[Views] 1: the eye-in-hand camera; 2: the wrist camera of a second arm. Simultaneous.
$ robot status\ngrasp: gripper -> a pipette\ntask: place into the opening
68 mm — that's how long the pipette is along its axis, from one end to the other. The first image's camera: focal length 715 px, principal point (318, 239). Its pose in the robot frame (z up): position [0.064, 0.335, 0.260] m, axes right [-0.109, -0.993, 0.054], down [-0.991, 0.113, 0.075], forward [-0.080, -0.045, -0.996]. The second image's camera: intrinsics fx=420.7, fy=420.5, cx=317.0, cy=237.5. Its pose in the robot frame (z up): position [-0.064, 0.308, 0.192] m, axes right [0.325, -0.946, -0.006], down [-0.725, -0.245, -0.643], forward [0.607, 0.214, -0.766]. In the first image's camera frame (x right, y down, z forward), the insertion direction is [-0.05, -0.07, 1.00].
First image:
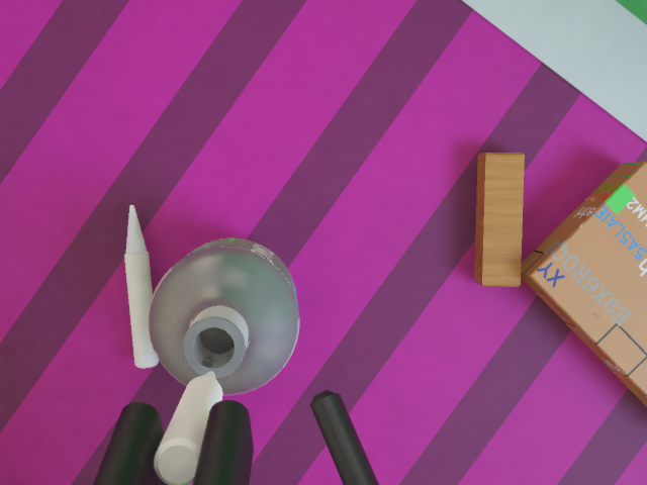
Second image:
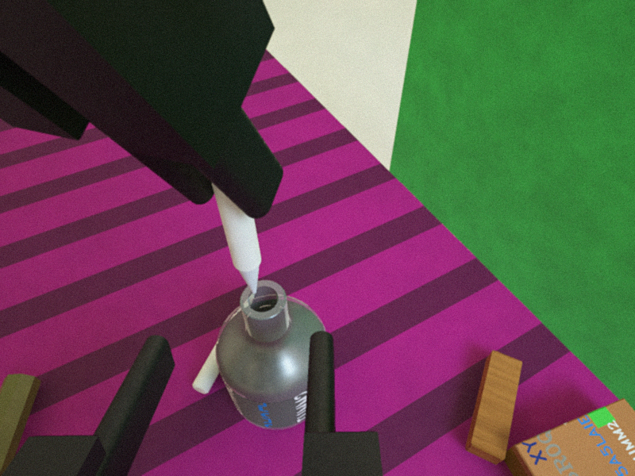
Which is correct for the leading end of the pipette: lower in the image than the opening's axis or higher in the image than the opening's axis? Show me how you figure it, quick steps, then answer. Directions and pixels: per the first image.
Tip at (211, 374), opening at (213, 347)
Gap along the axis ≈ 12.6 mm
Pushed straight in, it lands at (215, 363)
Its miss has a component of 15.4 px toward the bottom of the picture
Scale that way ≈ 3.18 px/mm
Offset = 15.4 / 3.18 = 4.8 mm
=> Lower

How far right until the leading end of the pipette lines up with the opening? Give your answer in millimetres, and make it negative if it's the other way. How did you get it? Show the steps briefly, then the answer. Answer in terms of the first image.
Tip at (211, 374), opening at (213, 347)
Gap along the axis ≈ 12.6 mm
Pushed straight in, it lands at (215, 363)
Its miss has a component of 1.2 px right
Scale that way ≈ 3.25 px/mm
Offset = 1.2 / 3.25 = 0.4 mm
=> -0.4
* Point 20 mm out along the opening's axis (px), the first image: (207, 363)
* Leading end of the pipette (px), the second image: (254, 291)
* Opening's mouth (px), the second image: (262, 298)
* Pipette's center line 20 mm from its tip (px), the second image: (247, 260)
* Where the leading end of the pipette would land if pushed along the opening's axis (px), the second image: (257, 308)
